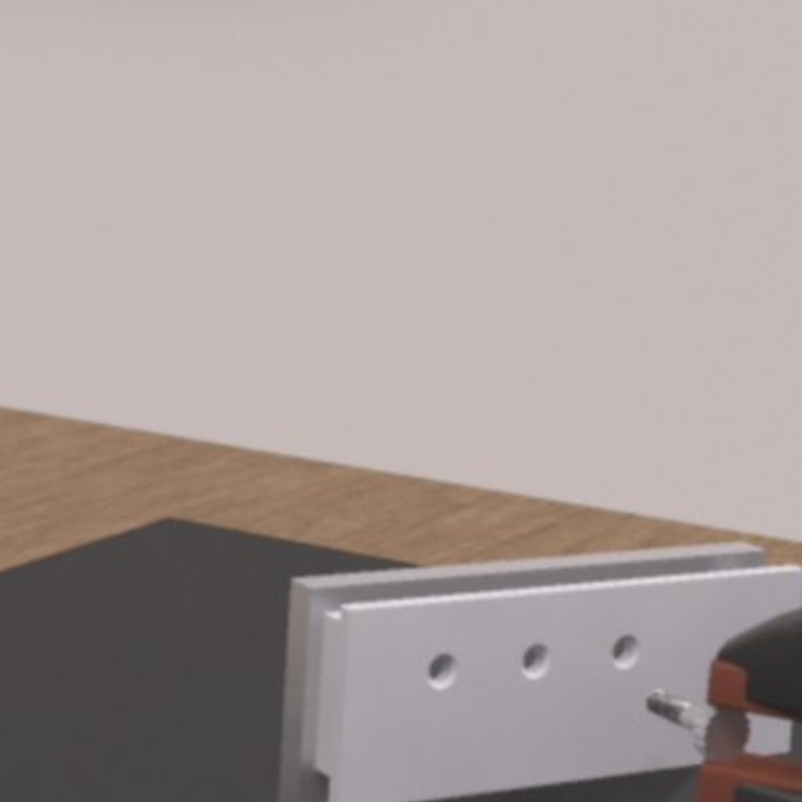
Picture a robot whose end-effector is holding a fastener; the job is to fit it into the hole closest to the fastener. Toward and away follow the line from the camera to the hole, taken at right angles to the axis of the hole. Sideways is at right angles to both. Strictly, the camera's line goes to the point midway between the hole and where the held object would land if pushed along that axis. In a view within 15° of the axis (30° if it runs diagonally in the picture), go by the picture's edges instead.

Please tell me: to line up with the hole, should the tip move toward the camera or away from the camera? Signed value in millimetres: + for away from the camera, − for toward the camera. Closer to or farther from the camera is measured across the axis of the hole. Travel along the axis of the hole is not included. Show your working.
Tip at (654, 700), hole at (625, 652)
Gap along the axis ≈ 7.3 mm
Pushed straight in, it lands at (626, 687)
Its miss has a component of 14.5 px away from the camera
Scale that way ≈ 4.62 px/mm
Offset = 14.5 / 4.62 = 3.1 mm
=> -3.1

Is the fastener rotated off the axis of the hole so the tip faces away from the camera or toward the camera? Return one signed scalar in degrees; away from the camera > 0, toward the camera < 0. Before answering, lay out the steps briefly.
If it were straight, the fastener would be seen about 43° from end-on
It's seen about 43° from end-on
Its tail end leans 43 - 43 = 0°
=> 0
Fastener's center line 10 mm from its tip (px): (694, 718)
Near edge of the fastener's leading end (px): (645, 696)
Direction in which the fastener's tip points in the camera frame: [-0.44, -0.14, 0.89]
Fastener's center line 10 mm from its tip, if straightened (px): (694, 718)
